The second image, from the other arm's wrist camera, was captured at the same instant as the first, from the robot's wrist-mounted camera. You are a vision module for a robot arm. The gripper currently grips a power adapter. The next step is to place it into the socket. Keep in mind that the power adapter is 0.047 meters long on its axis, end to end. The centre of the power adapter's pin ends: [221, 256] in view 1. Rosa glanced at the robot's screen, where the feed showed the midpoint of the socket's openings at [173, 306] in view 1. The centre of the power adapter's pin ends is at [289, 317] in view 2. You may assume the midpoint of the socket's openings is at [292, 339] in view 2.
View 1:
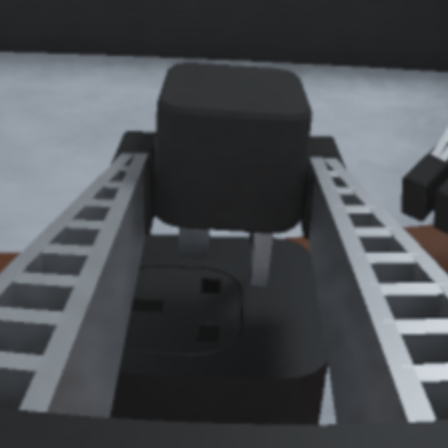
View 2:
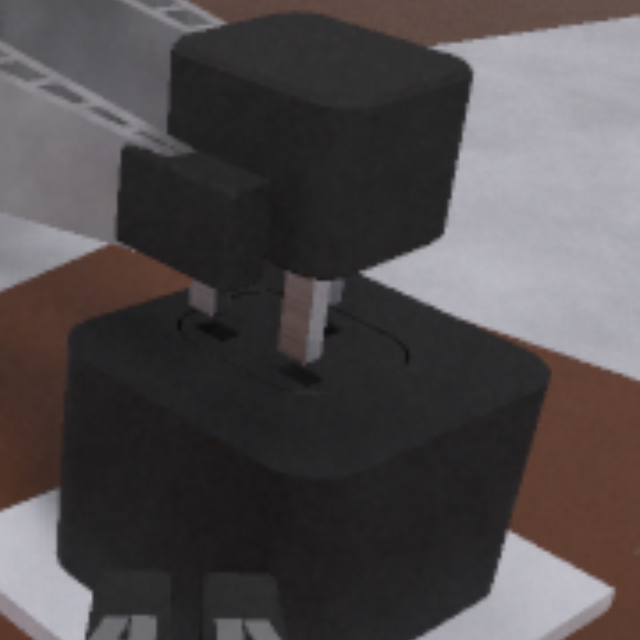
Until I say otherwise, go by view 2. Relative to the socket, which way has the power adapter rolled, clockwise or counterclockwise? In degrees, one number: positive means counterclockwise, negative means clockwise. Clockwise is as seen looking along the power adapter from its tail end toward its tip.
0
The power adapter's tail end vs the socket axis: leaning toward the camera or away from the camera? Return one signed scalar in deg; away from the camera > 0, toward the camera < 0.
-2
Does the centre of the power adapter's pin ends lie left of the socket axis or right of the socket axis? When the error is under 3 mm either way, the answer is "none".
none
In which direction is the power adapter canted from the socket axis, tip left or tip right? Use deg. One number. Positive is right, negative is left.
2
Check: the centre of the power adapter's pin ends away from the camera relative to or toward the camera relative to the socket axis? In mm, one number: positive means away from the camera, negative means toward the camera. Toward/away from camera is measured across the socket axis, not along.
-14.5
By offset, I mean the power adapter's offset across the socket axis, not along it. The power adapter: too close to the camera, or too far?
Too close
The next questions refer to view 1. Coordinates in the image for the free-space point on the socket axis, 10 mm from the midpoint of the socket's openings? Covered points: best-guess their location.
[173, 274]
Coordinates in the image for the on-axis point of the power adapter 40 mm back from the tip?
[232, 114]
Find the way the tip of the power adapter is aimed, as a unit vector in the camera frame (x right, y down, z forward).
[-0.05, 0.95, 0.32]
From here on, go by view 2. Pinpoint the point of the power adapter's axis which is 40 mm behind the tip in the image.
[315, 97]
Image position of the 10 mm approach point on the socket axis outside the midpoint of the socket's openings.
[300, 291]
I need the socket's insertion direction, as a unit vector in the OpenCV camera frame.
[-0.07, 0.83, 0.56]
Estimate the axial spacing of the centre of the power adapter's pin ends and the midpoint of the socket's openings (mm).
11.0 mm
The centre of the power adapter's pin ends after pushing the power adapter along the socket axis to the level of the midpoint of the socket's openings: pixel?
[281, 371]
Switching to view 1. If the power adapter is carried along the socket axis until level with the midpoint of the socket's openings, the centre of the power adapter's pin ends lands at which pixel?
[220, 291]
